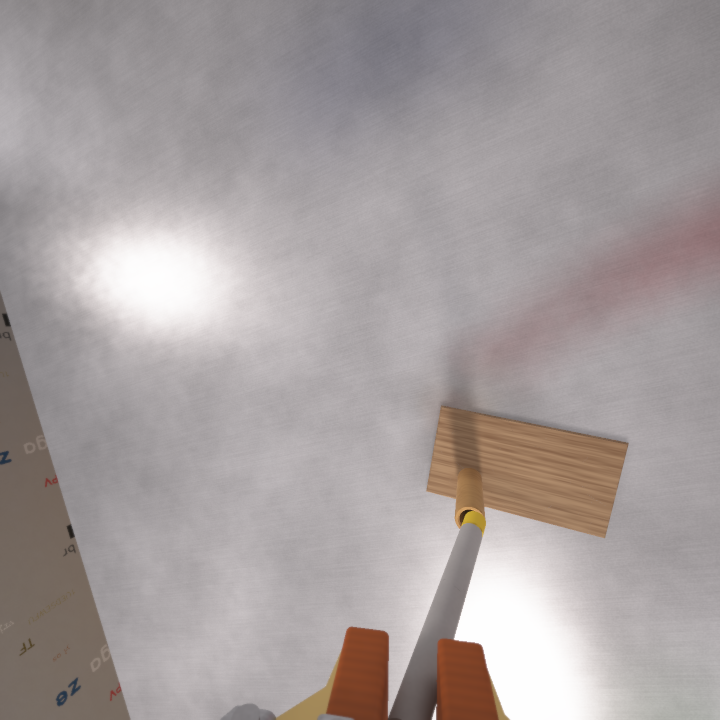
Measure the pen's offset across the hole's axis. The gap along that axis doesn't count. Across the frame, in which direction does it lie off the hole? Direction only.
right
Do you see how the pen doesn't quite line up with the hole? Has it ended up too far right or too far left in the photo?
It's ended up too far right.
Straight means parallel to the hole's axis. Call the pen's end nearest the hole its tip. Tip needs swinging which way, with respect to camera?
Away from the camera.
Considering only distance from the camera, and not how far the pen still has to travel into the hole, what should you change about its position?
Move it farther from the camera
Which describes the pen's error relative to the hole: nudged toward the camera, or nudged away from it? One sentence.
It's nudged toward the camera.
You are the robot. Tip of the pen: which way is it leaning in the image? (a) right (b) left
a
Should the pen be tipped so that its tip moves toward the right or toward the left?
Its tip should move toward the left.
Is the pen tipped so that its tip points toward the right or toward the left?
Its tip points toward the right.
